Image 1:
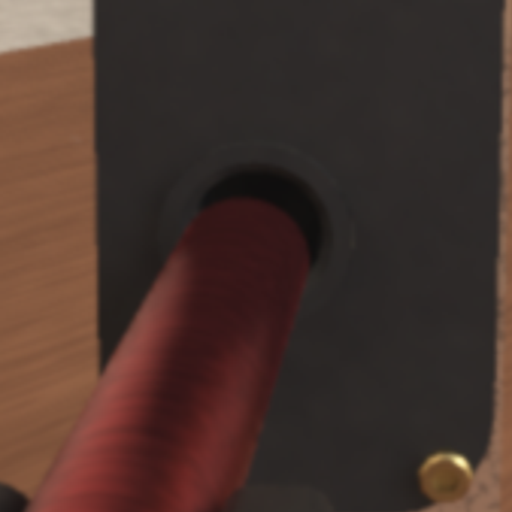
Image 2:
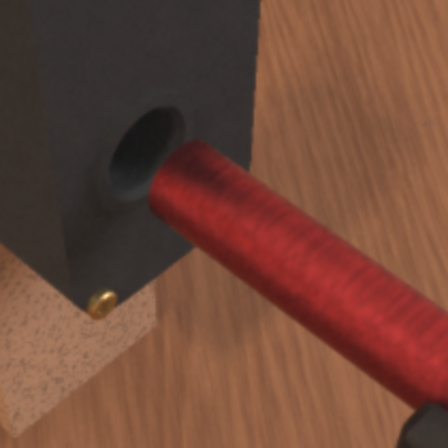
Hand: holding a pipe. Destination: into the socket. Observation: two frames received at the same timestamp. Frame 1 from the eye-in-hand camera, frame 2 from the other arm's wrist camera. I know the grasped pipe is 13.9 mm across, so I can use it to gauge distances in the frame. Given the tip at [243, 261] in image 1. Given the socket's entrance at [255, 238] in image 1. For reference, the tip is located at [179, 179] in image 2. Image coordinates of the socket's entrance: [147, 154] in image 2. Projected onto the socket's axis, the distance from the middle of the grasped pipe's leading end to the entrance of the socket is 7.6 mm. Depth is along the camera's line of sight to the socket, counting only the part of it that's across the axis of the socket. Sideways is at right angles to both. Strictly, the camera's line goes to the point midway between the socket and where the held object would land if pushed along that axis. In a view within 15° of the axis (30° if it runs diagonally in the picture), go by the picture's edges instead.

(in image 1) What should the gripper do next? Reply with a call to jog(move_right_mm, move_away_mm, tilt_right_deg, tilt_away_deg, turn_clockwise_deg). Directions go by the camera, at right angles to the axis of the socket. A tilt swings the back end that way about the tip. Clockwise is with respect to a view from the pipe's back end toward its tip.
jog(0.2, 0.0, 0, 0, 0)
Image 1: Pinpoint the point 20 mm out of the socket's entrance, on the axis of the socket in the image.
[226, 305]
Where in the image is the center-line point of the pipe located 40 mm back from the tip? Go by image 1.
[169, 432]
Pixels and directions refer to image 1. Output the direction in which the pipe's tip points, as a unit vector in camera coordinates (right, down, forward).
[-0.02, -0.15, 0.99]
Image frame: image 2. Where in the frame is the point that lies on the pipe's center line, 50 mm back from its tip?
[430, 361]
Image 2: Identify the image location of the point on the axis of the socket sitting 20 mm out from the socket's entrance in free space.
[237, 220]
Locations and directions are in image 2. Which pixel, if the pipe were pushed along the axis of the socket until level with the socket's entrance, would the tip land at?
[146, 155]
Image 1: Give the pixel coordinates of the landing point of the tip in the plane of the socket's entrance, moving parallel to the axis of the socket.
[253, 238]
